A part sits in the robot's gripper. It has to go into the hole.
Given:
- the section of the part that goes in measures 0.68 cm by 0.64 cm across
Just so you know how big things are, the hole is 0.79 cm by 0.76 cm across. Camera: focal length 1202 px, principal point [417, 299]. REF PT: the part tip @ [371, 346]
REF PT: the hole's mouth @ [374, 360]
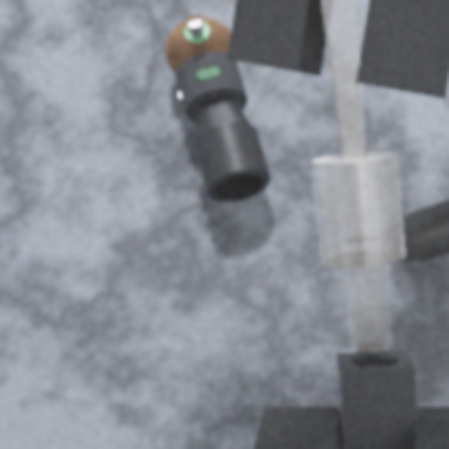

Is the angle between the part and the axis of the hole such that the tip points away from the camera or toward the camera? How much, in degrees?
Away, 1°
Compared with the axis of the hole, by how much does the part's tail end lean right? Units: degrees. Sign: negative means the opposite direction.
-3
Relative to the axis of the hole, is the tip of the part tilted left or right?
Right
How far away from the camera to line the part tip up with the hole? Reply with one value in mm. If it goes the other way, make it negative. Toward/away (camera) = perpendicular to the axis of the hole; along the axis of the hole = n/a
-8
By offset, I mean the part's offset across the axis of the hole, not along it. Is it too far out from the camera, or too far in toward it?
Too far out from the camera, 8 mm.
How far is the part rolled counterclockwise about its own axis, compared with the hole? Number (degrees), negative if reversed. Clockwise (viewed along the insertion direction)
-5
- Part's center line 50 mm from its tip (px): [343, 26]
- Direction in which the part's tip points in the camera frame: [0.08, 0.97, 0.21]
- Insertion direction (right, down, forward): [0.02, 0.98, 0.19]
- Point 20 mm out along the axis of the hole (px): [371, 231]
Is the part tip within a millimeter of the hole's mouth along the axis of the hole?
Yes
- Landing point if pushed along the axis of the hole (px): [371, 348]
